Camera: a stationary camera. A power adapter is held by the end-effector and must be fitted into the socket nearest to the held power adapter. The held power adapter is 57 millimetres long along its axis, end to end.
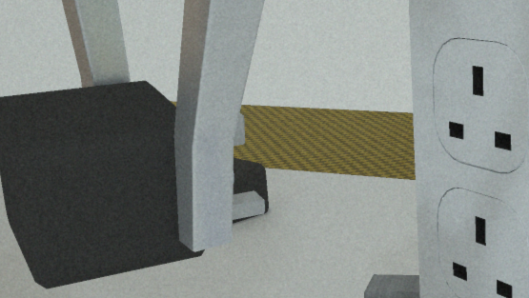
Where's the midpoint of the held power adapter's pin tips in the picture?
(243, 154)

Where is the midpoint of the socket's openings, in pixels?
(478, 105)

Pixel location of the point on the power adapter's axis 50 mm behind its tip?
(45, 186)

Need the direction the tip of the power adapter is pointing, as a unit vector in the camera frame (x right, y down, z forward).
[0.86, -0.18, 0.48]

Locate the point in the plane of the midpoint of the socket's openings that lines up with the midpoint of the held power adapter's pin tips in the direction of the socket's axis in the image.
(466, 112)

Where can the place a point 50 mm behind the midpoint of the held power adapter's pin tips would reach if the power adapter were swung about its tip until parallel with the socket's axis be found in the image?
(50, 190)

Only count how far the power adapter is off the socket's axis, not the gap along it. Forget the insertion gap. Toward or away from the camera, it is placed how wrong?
Too far away from the camera

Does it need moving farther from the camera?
No.

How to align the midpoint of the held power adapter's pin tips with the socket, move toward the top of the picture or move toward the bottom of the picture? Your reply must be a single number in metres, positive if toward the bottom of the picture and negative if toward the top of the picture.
-0.0014

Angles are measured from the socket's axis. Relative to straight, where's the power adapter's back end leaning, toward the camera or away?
It's leaning away from the camera.

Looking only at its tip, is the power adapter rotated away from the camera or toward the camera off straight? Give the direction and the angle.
Toward the camera, 5.7°

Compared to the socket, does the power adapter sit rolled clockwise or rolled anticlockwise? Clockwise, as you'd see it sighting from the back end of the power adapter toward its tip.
Clockwise

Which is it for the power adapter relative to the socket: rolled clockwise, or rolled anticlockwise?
Clockwise
